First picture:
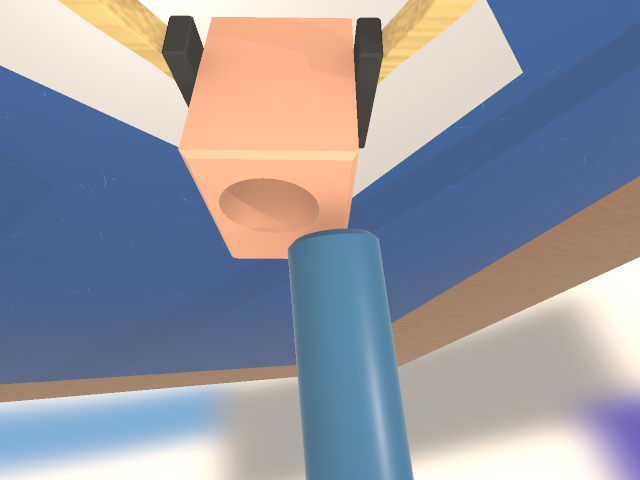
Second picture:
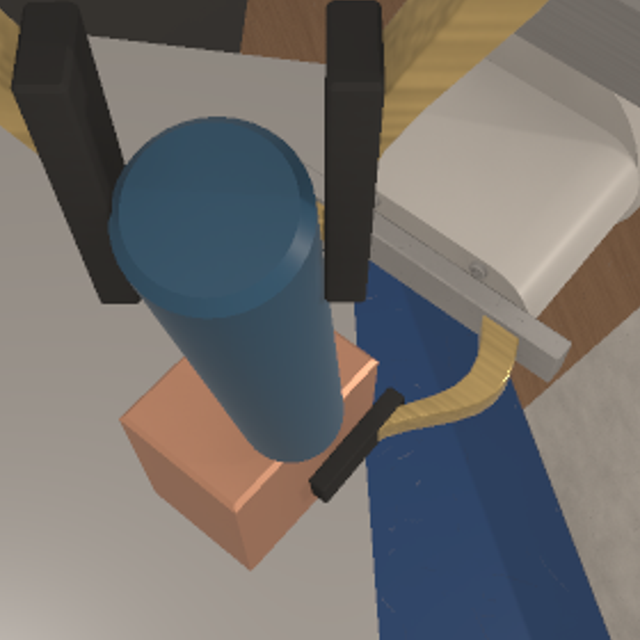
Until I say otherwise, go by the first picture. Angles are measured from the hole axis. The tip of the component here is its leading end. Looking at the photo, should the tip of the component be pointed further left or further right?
It should be pointed further right.
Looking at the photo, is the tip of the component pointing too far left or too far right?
It's pointing too far left.
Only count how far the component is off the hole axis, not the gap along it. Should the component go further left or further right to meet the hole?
left
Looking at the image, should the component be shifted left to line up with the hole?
Yes
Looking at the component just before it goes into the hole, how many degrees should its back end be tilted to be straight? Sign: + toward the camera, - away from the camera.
+13°
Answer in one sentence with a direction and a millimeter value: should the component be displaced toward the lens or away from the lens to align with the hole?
It should be displaced 5.0 mm toward the lens.
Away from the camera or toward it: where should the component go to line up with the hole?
Toward it
